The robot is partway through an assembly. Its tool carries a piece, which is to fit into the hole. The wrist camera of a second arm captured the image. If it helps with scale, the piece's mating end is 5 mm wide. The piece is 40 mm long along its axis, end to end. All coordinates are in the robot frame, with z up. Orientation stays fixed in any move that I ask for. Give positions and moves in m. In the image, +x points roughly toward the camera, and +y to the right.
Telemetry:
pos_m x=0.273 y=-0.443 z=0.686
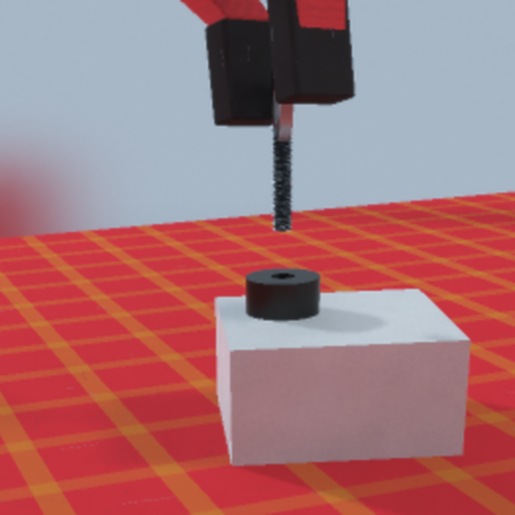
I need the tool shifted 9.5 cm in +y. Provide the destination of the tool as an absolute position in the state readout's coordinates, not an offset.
x=0.273 y=-0.348 z=0.686
